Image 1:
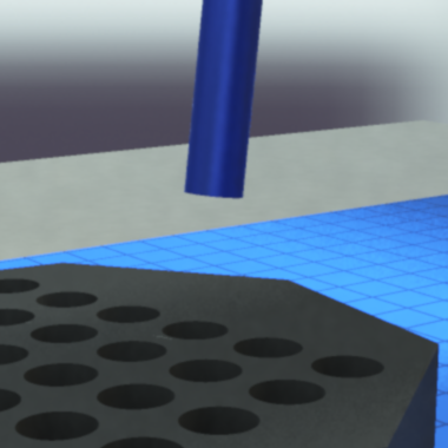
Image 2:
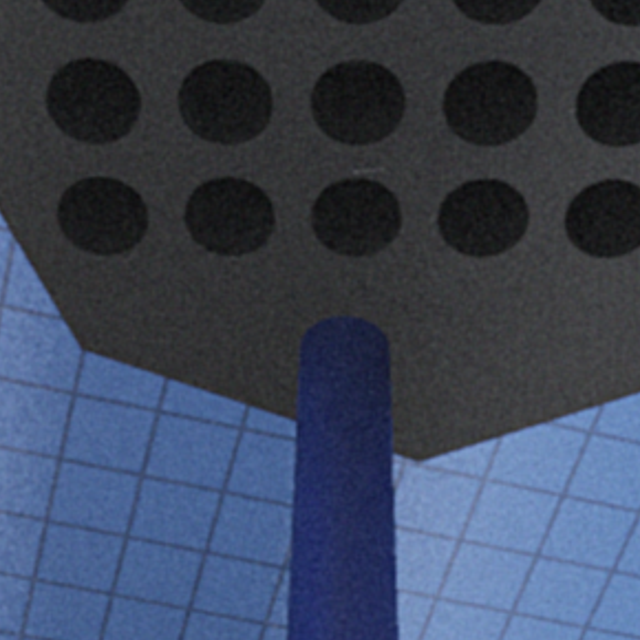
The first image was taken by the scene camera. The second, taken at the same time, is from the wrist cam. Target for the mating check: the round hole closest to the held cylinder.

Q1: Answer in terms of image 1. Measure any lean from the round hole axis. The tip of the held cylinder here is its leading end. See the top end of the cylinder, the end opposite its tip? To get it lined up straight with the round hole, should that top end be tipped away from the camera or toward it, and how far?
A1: Toward the camera, 6.1 degrees.
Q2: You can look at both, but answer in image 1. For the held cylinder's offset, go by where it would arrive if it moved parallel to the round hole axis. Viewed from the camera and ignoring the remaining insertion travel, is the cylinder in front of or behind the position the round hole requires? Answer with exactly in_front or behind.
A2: behind
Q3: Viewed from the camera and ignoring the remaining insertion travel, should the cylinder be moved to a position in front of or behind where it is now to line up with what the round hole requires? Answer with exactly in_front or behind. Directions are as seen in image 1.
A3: in_front
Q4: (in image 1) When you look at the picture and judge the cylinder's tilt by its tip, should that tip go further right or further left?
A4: The tip should go further right.
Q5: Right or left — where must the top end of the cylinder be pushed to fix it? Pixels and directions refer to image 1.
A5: It must be pushed to the left.
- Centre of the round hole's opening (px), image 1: (195, 330)
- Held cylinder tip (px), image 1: (213, 194)
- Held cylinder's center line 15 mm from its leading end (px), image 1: (222, 100)
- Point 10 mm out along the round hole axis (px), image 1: (194, 270)
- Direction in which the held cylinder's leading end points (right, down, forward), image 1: [-0.10, 0.98, 0.14]
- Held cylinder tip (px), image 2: (344, 349)
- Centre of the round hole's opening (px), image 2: (356, 217)
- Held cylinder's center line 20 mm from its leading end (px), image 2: (343, 502)
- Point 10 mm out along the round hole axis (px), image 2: (357, 263)
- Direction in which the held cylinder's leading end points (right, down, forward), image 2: [0.01, -0.57, 0.82]
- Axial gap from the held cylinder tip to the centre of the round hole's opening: 2.2 cm
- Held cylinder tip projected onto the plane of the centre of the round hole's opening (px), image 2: (344, 239)
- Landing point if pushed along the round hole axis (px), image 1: (213, 327)
